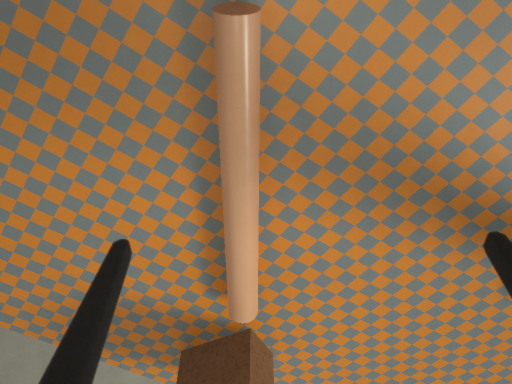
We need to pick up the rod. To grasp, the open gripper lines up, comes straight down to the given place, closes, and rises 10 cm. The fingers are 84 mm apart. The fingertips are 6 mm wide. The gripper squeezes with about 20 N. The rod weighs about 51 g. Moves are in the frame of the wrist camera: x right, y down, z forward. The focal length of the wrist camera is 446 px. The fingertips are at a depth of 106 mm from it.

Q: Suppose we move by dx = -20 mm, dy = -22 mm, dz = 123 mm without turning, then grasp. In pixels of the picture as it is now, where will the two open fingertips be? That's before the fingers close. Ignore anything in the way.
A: (158, 175) and (322, 171)

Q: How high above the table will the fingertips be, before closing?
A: 9 mm

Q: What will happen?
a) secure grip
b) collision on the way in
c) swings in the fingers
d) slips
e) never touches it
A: a

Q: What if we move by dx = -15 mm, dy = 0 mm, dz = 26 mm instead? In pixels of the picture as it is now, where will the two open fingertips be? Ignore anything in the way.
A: (103, 235) and (386, 230)
